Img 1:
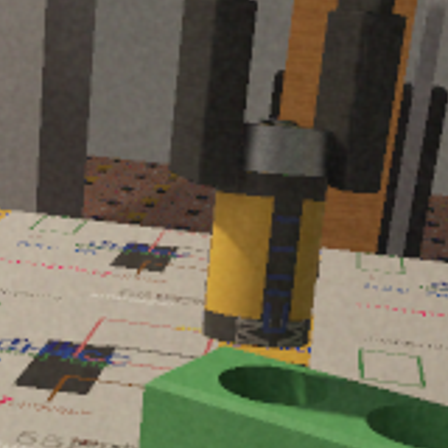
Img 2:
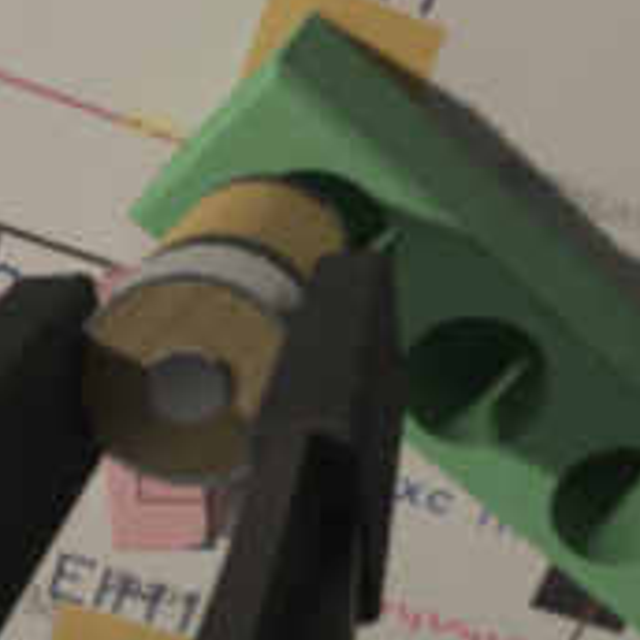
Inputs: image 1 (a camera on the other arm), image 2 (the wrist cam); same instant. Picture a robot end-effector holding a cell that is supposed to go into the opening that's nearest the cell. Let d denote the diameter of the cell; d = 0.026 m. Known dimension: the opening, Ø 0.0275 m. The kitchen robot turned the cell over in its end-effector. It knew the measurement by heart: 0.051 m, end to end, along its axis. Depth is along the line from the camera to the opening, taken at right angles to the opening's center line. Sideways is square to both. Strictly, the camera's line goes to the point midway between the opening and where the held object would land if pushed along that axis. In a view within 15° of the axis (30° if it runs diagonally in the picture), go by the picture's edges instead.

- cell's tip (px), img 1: (254, 339)
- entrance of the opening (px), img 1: (274, 384)
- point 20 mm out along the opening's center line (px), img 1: (284, 305)
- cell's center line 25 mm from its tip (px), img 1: (266, 235)
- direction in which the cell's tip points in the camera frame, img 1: [-0.08, 0.97, 0.25]
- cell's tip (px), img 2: (267, 252)
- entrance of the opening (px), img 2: (312, 244)
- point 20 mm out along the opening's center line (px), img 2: (291, 300)
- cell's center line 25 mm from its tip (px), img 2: (235, 306)
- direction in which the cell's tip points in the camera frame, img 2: [-0.07, -0.20, 0.98]
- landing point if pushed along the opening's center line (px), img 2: (280, 225)
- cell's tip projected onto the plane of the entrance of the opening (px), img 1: (249, 379)

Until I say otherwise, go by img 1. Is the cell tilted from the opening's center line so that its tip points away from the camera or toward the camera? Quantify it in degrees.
toward, 9°

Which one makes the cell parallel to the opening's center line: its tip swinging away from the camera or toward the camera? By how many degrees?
away, 9°

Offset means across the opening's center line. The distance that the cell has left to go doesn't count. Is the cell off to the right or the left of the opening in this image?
The left

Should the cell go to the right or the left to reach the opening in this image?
The right

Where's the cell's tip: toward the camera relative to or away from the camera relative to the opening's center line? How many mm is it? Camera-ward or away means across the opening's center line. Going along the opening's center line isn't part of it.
away, 1.5 mm

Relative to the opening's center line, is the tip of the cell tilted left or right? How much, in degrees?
right, 1°

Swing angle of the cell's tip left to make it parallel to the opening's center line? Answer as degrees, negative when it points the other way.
1
